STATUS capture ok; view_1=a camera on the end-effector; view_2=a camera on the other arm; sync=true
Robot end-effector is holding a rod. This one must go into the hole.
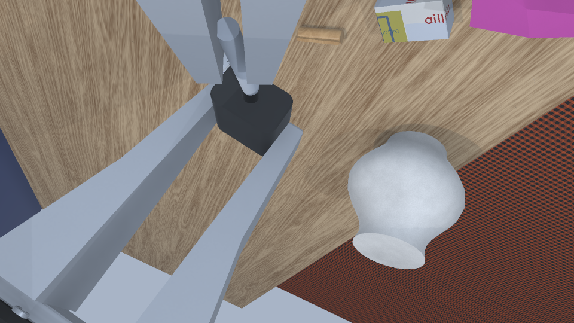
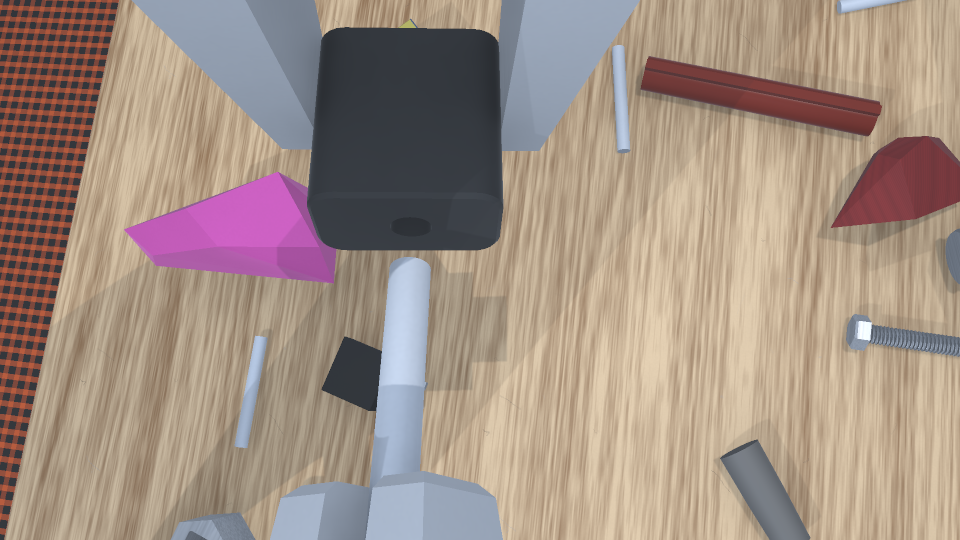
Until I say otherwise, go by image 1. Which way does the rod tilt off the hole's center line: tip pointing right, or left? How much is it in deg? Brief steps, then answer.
Tip at (250, 87)
30 mm back along its center line: (238, 57)
If it were straight, that would be at (248, 38)
The difference has a component of 11.0 px left
At about 3.75 px/mm, that's 11.0 / 3.75 = 2.9 mm
Its tail end leans asin(2.9 / 30) = 6° that way, so its tip points right
Answer: right, 6 degrees
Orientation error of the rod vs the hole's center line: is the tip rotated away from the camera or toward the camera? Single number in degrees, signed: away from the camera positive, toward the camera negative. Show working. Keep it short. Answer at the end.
Tip at (250, 87)
30 mm back along its center line: (238, 57)
If it were straight, that would be at (248, 38)
The difference has a component of 17.9 px toward the camera
At about 3.32 px/mm, that's 17.9 / 3.32 = 5.4 mm
Its tail end leans asin(5.4 / 30) = 10° that way, so its tip points away from the camera
Answer: +10
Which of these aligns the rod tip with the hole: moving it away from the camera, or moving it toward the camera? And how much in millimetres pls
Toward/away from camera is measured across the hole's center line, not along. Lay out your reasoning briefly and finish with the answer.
Image 1: tip at (250, 87), hole at (250, 95)
Image 2: tip at (410, 269), hole at (411, 227)
Let g be the gap along the axis, d the offset away from image 1's camera, and s the offset to the right in image 1
s ≈ 0.0 mm
In image 1 it looks 2.8 mm out along the axis: 0.42 g + 0.91 d = 2.8
In image 2 it looks 5.8 mm out along the axis: 0.89 g + 0.35 d + 0.29 s = 5.8
Solving: g = 6.5 mm, d = 0.1 mm
Answer: toward, 0.1 mm
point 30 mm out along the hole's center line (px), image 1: (249, 50)
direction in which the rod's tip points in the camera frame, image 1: [0.03, 0.10, 0.99]
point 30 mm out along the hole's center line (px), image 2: (405, 441)
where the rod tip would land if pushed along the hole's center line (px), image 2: (411, 227)
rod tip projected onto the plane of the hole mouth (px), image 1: (250, 95)
